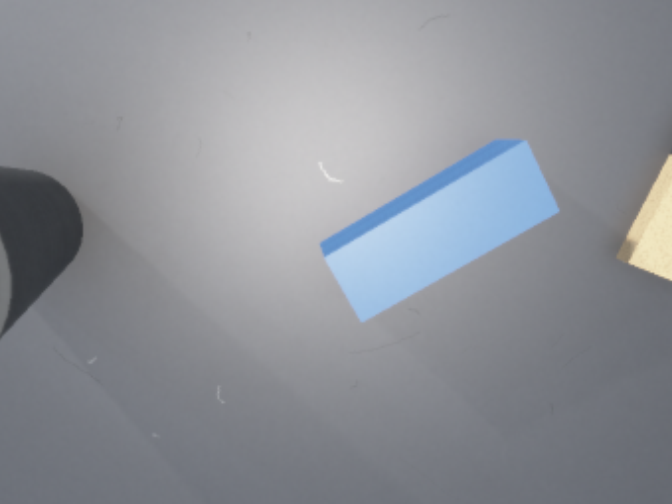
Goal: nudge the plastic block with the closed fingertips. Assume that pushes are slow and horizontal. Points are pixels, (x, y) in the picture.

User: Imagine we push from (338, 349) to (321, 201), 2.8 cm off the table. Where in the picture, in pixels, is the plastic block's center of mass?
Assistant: (430, 228)

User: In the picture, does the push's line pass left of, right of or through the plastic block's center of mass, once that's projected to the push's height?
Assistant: Left of it

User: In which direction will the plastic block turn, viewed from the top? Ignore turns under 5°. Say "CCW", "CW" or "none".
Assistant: CW
